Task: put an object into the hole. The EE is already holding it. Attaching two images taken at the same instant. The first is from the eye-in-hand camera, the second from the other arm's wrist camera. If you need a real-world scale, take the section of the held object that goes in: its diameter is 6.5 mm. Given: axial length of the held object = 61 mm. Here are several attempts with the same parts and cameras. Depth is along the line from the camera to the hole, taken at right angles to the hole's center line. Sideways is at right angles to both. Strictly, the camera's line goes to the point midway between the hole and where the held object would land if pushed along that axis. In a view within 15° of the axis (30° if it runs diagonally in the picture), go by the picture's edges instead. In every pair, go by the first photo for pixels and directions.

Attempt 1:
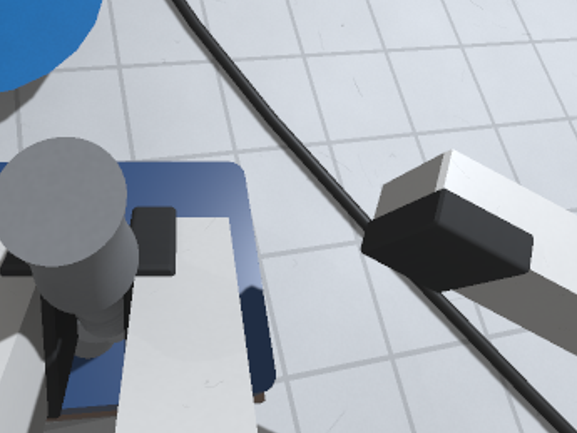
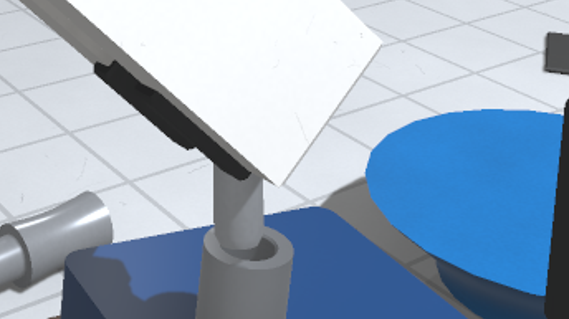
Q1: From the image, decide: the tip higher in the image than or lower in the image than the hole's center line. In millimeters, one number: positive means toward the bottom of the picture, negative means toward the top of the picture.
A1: +3.4
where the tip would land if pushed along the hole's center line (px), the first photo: (113, 327)
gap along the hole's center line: 2.6 mm

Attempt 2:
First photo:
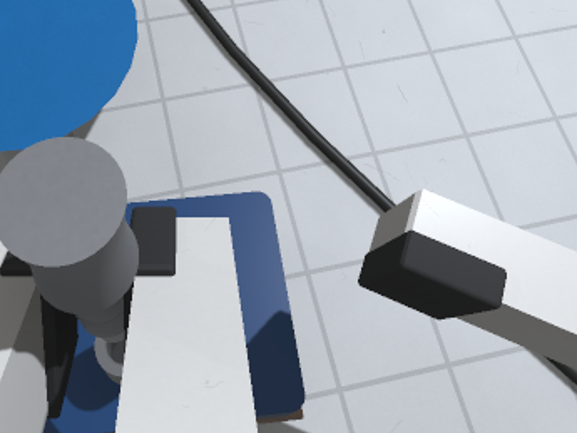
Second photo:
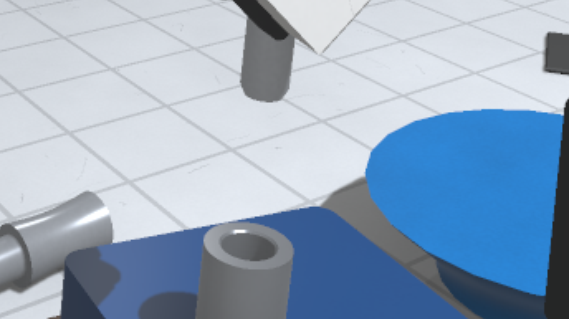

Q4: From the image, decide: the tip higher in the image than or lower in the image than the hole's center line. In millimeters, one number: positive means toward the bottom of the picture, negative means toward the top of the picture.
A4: +0.3
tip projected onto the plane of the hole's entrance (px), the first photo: (124, 345)
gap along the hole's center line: 21.4 mm

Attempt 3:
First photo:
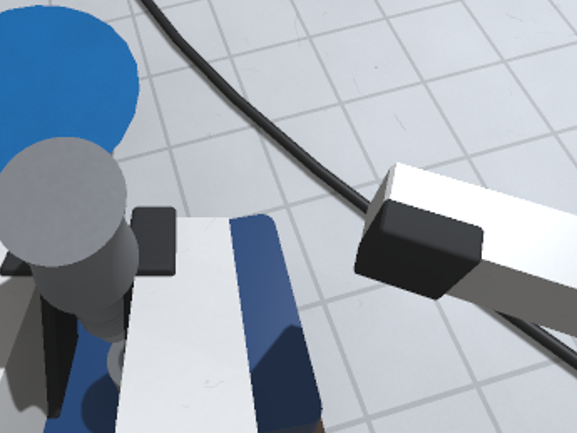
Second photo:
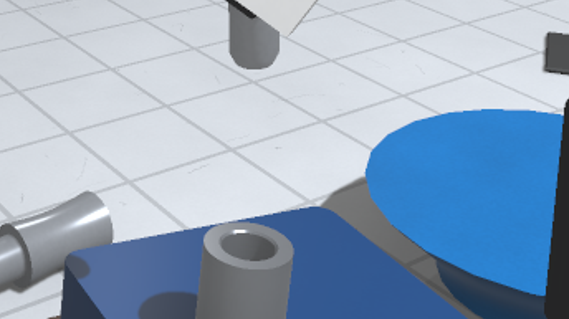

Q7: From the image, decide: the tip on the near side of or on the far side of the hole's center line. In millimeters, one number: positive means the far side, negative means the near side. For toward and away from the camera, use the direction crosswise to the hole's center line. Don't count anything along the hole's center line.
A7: -1.9
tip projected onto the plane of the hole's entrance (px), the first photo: (134, 369)
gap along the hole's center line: 26.1 mm

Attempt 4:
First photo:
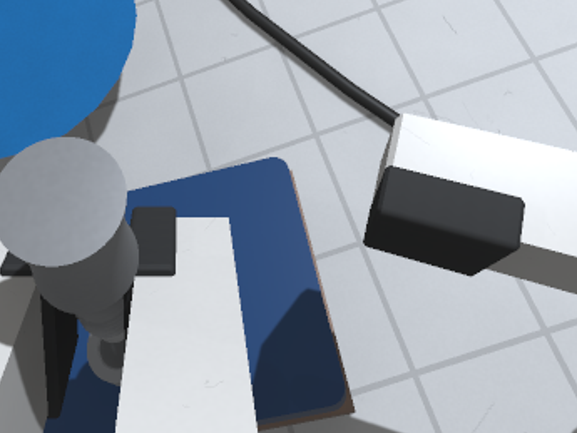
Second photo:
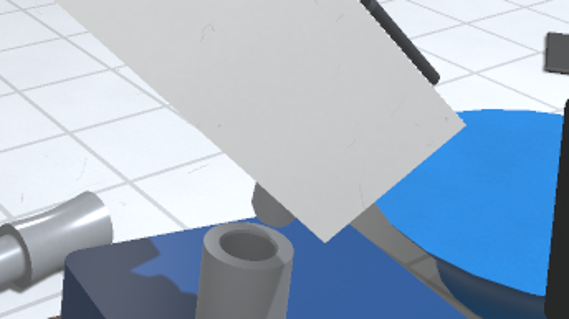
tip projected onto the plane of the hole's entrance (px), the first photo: (122, 329)
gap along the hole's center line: 4.6 mm

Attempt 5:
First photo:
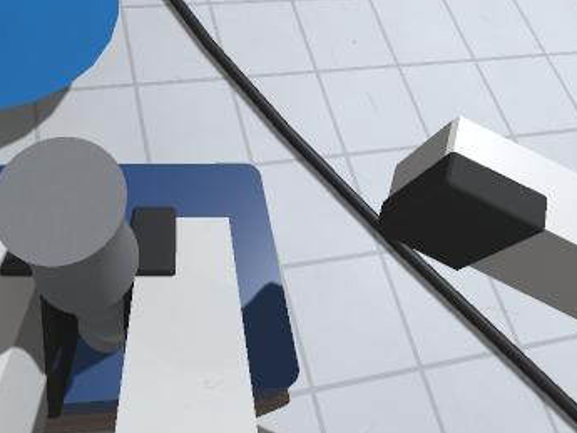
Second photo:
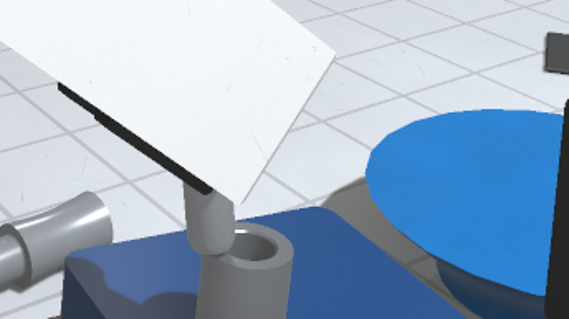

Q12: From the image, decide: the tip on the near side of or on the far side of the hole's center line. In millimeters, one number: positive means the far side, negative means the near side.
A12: -5.4
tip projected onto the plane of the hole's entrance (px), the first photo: (114, 325)
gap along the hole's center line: 0.7 mm

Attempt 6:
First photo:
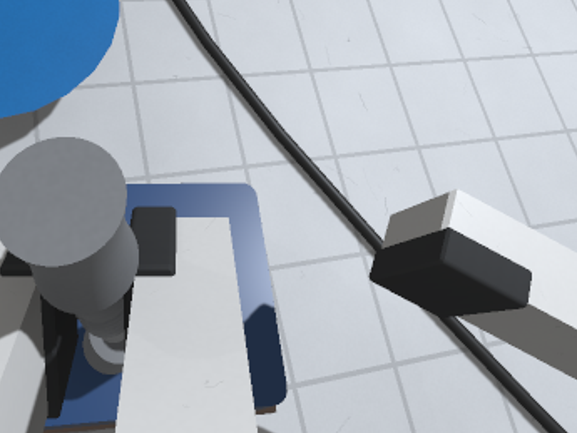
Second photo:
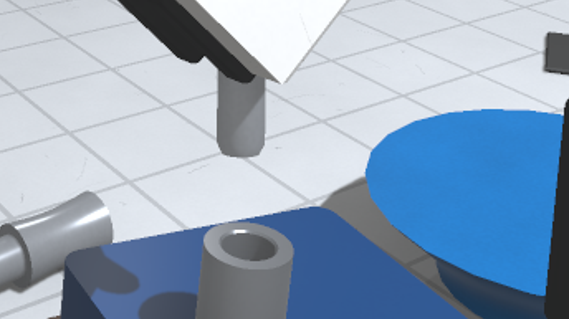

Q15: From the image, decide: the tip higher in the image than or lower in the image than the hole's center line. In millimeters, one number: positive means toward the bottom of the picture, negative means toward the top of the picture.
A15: +1.4
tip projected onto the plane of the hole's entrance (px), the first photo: (107, 337)
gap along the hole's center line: 12.2 mm
